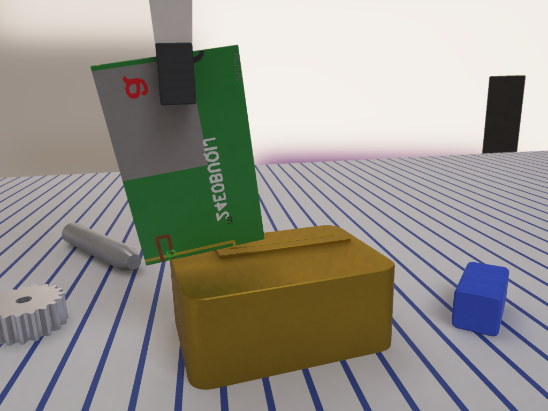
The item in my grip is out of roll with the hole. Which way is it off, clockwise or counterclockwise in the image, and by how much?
Clockwise, by 4.2°.

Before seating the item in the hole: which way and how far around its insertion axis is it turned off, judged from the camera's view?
clockwise 4.2°

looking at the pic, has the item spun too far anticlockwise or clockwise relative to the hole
clockwise

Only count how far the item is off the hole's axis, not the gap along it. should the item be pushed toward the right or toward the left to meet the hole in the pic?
toward the right

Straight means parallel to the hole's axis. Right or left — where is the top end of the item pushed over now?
It is pushed over to the left.

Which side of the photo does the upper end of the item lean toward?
The left.

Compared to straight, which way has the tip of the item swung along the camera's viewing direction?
Away from the camera

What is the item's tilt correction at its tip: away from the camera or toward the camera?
The tip needs 11.5° toward the camera.

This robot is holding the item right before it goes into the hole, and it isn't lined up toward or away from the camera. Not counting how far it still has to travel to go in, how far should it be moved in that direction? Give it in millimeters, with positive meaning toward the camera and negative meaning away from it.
-23.5 mm

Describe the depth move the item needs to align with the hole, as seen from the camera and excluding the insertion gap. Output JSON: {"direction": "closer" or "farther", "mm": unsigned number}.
{"direction": "farther", "mm": 23.5}

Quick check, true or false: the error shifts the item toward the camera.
True
